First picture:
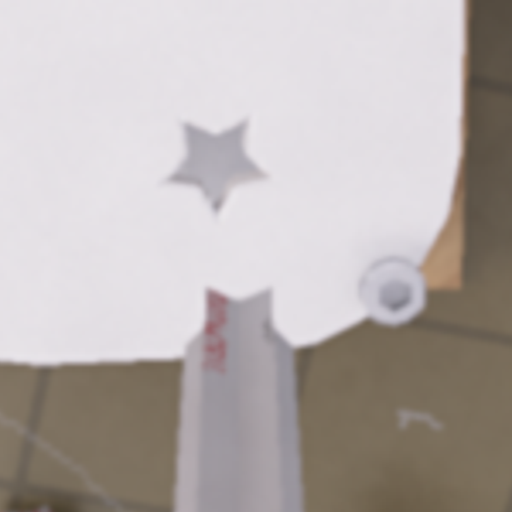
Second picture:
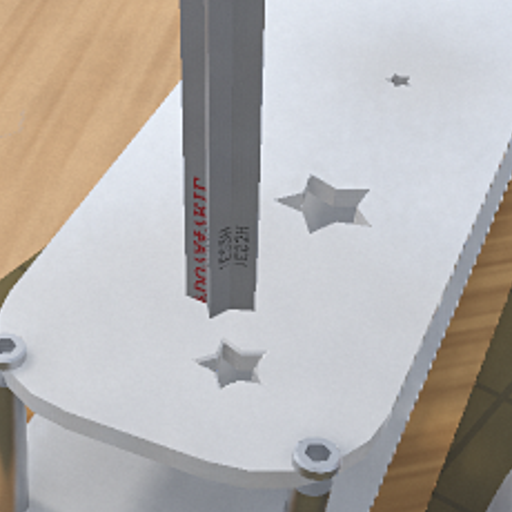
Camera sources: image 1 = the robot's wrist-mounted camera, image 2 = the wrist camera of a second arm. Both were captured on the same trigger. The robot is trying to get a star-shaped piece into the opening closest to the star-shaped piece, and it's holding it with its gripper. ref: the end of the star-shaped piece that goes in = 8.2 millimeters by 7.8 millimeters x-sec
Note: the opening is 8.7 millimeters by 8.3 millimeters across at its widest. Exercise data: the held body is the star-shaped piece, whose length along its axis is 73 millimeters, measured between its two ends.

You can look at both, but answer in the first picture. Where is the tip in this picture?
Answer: [238, 328]

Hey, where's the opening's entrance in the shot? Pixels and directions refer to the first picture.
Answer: [217, 164]

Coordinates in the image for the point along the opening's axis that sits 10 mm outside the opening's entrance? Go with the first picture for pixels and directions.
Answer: [229, 202]

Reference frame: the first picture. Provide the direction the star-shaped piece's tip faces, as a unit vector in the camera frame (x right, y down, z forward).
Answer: [0.00, -0.35, 0.94]

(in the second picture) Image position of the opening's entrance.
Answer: [233, 364]

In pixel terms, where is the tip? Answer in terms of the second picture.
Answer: [224, 296]

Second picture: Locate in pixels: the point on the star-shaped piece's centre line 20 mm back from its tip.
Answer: [225, 140]

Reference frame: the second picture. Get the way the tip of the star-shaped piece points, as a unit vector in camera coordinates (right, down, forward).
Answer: [0.10, 0.70, 0.70]

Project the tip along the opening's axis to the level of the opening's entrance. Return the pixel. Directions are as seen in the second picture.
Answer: [211, 403]

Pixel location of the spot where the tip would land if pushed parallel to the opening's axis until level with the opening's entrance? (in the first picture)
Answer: [218, 253]

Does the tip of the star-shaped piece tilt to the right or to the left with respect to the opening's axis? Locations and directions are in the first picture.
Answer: Right

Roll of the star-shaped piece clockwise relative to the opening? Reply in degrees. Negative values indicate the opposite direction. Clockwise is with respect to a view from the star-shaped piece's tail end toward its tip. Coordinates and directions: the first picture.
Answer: 0.5

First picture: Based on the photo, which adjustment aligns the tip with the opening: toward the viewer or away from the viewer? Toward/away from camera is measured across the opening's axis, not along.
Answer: Toward

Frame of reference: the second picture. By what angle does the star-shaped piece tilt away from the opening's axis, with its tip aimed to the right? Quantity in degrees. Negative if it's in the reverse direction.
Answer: 5.4

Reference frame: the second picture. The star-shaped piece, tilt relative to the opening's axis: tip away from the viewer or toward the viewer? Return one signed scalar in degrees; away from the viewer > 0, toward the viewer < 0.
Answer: -1.5

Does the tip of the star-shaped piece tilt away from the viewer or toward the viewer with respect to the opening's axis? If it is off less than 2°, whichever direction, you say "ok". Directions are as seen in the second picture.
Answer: ok
